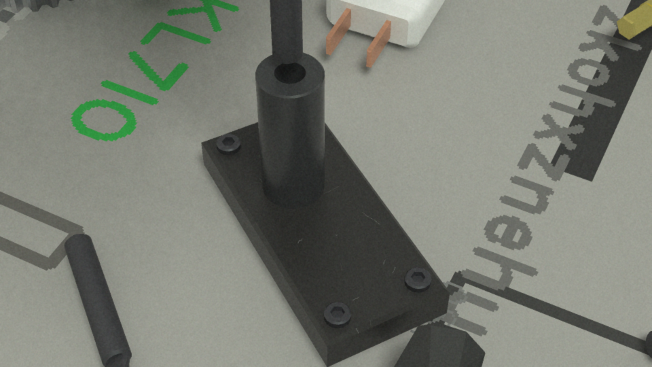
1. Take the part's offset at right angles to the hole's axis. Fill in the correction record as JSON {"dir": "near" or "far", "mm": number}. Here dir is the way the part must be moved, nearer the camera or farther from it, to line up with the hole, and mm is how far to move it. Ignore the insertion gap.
{"dir": "near", "mm": 2}
